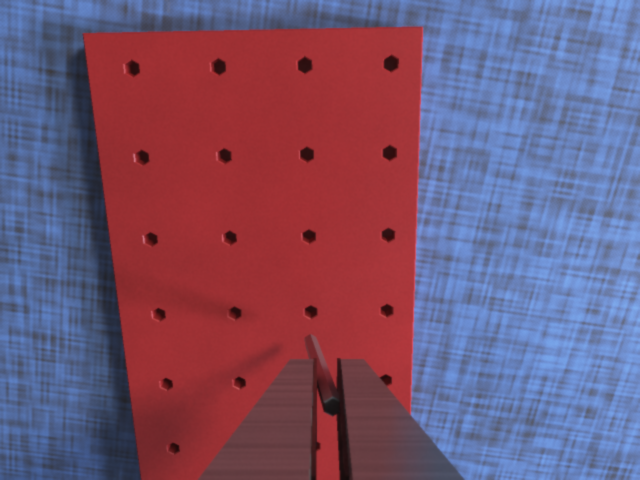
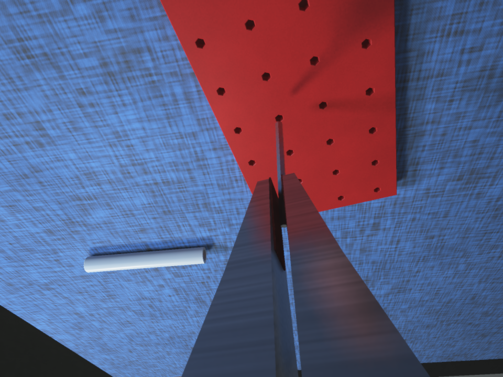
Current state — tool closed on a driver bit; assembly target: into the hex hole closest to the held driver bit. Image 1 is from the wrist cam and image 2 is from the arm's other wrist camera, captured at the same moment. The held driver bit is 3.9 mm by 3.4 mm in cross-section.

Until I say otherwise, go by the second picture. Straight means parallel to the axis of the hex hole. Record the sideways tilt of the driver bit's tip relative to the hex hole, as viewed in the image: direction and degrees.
Right, 3.5°
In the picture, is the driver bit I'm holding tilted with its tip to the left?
No
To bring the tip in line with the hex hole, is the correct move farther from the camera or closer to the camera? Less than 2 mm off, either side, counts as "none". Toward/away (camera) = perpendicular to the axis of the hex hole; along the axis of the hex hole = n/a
Farther
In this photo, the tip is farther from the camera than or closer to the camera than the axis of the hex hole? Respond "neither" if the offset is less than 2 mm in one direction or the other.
Closer
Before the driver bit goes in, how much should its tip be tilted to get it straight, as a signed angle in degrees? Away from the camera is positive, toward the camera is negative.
+14.3°
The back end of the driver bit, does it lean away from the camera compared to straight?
Yes
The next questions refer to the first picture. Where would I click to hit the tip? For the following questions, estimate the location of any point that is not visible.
(310, 340)
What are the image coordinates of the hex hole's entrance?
(310, 312)
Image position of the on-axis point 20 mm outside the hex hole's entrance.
(309, 340)
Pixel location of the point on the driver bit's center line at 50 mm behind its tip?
(328, 394)
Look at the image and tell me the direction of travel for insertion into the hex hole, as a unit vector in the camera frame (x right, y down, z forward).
[0.00, -0.27, 0.96]
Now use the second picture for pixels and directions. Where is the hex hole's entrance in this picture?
(279, 118)
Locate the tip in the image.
(278, 123)
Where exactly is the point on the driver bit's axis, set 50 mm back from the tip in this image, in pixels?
(283, 209)
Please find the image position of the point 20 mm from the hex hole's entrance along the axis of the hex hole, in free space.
(282, 139)
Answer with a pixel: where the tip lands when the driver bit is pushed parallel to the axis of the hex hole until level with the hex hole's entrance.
(277, 112)
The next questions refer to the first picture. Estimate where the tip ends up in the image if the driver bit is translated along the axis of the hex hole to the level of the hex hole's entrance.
(310, 324)
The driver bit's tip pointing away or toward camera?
away
